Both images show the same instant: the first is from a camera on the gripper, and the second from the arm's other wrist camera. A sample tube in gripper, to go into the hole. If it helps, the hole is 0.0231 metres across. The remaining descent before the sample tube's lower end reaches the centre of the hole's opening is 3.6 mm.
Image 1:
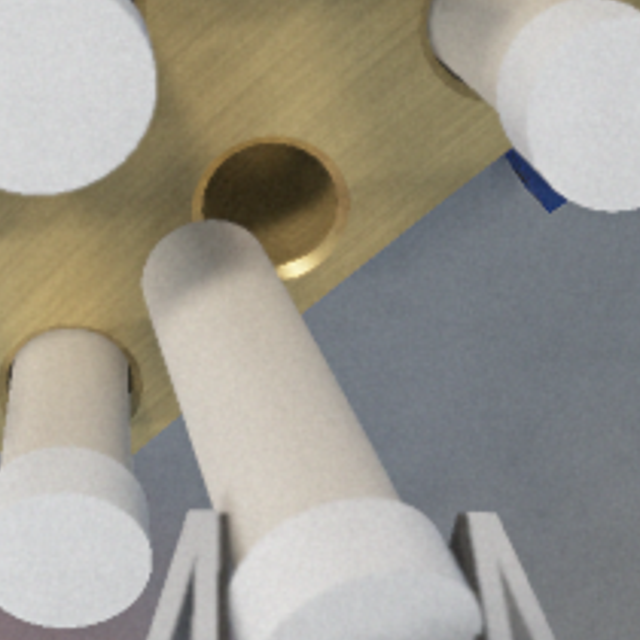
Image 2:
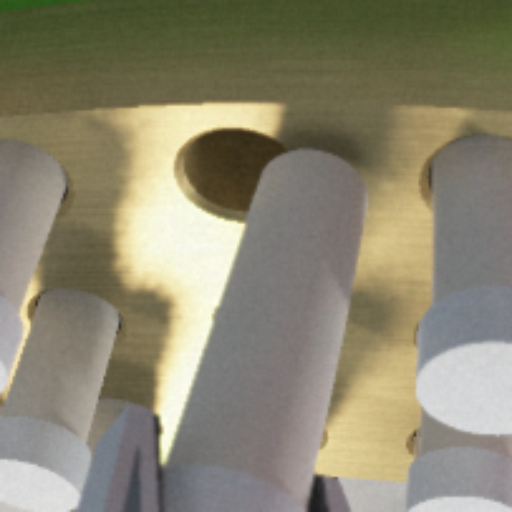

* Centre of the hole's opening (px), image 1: (271, 210)
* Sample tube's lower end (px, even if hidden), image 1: (204, 275)
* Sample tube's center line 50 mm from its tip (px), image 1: (280, 448)
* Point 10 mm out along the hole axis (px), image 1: (280, 233)
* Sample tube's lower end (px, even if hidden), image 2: (314, 191)
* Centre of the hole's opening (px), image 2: (239, 177)
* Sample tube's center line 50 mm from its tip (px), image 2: (264, 379)
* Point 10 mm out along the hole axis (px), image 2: (232, 211)
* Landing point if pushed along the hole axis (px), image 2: (315, 179)
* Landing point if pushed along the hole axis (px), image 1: (203, 266)
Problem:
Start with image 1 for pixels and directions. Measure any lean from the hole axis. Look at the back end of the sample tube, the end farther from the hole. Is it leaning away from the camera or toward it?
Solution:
Away
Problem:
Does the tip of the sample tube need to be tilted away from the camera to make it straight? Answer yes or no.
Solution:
yes
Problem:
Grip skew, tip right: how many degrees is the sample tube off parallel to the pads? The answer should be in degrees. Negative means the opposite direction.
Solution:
-13
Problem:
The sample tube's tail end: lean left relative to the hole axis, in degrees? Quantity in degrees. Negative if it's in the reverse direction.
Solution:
-6
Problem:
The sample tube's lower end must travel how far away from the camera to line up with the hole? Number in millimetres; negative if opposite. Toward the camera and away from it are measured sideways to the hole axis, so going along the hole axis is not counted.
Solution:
-7.0
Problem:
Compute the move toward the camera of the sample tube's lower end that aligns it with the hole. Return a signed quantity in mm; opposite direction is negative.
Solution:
+7.0
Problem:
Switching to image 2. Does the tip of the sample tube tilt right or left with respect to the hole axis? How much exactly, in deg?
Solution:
Right, 5°
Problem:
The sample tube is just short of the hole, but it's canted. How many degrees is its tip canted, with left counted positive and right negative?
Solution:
-5°
